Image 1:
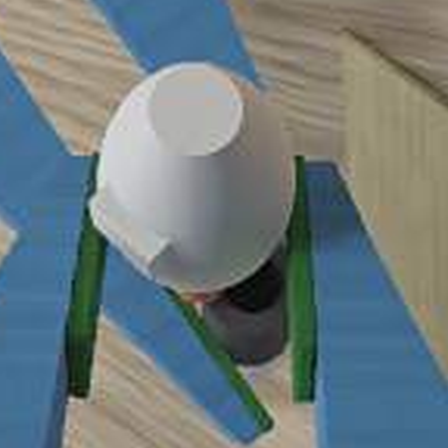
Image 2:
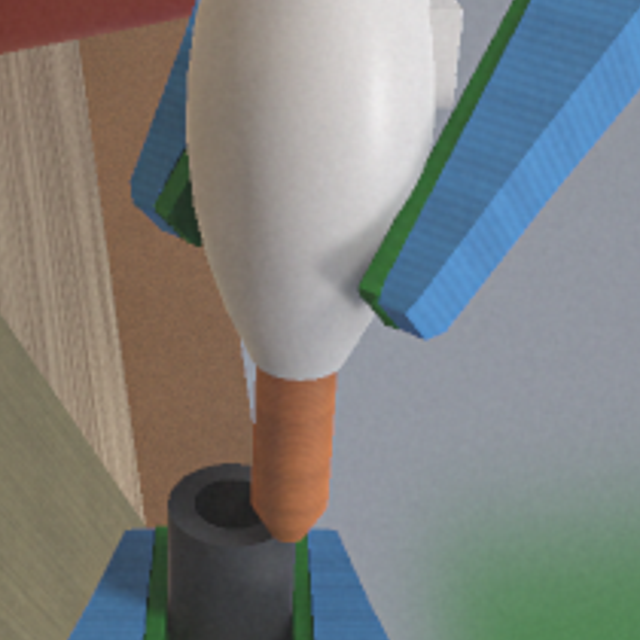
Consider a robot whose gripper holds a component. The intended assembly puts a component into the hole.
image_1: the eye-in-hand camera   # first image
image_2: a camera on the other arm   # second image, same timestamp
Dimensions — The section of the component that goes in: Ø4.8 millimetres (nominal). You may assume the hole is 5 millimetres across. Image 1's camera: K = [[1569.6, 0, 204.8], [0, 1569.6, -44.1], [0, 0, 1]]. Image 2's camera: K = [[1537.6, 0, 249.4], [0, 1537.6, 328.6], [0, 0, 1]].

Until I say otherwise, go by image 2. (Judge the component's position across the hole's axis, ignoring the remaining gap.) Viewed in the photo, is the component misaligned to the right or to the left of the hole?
Right
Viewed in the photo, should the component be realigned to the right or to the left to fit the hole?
Left
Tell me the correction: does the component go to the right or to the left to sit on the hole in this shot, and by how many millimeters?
To the left, 3.5 millimeters
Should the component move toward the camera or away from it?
away
